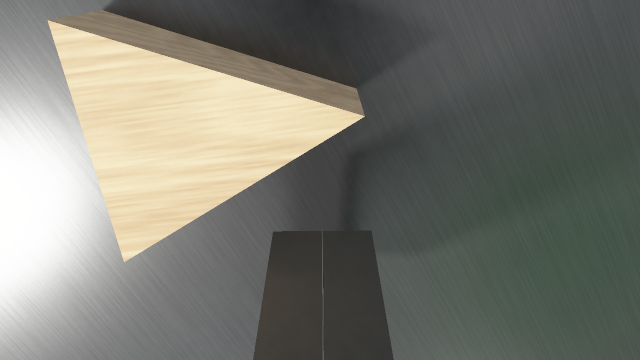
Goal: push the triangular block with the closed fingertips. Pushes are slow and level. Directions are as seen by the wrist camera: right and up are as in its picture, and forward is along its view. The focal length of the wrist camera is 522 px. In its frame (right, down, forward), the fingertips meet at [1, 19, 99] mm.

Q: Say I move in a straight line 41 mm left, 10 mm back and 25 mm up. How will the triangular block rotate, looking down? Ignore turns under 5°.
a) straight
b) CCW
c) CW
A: c

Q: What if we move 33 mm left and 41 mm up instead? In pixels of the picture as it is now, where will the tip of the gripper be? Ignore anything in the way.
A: [151, 68]

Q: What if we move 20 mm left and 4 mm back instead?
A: [212, 285]
